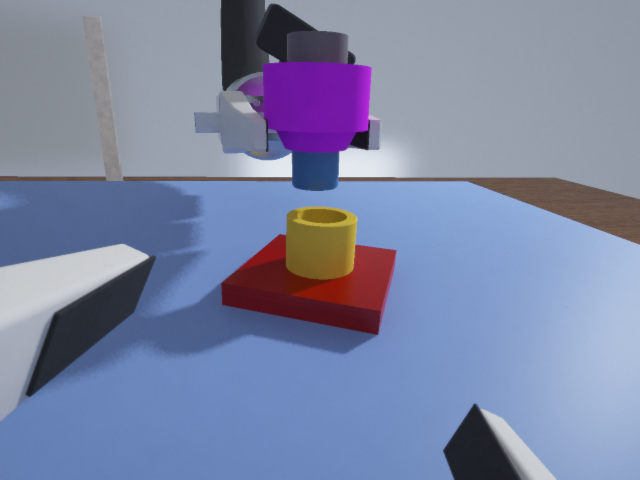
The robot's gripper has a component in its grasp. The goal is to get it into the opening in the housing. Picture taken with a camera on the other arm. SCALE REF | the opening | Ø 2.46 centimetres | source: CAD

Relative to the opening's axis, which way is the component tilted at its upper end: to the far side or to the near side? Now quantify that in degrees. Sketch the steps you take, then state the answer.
If it were straight, the component would be seen about 78° from end-on
It's seen about 78° from end-on
Its upper end leans 78 - 78 = 0°
So: 0°

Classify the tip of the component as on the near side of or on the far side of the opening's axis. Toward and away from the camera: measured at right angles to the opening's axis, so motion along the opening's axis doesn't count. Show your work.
Tip at (315, 185), opening at (322, 215)
Gap along the axis ≈ 11.5 mm
Pushed straight in, it lands at (314, 207)
Its miss has a component of 7.6 px to the far side
Scale that way ≈ 0.54 px/mm
Offset = 7.6 / 0.54 = 14.1 mm
So: far side

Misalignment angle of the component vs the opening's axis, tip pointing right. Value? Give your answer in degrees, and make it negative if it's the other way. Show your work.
Tip at (315, 185)
50 mm back along its center line: (317, 80)
If it were straight, that would be at (319, 80)
The difference has a component of 2.2 px left
At about 2.14 px/mm, that's 2.2 / 2.14 = 1.0 mm
Its upper end leans asin(1.0 / 50) = 1° that way, so its tip points right
So: +1
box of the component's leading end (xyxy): [293, 181, 336, 190]
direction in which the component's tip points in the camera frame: [-0.02, 0.94, 0.35]
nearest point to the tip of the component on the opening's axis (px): (323, 192)
